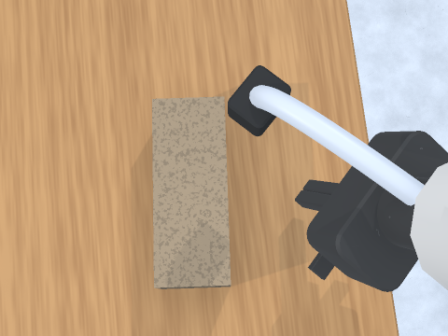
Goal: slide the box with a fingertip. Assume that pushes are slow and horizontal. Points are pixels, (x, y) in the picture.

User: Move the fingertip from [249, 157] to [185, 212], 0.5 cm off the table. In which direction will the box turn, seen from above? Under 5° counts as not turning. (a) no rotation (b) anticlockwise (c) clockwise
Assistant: a
